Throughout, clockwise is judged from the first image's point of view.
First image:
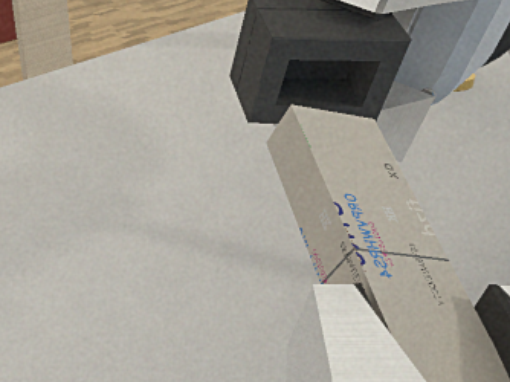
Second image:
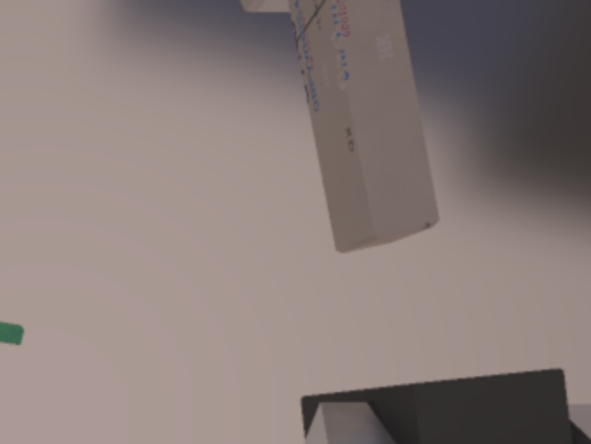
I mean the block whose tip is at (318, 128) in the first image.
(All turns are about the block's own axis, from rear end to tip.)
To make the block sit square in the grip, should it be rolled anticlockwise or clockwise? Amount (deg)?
13° anticlockwise
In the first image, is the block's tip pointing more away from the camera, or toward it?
away
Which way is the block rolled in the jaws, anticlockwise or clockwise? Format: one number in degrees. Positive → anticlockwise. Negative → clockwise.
-13
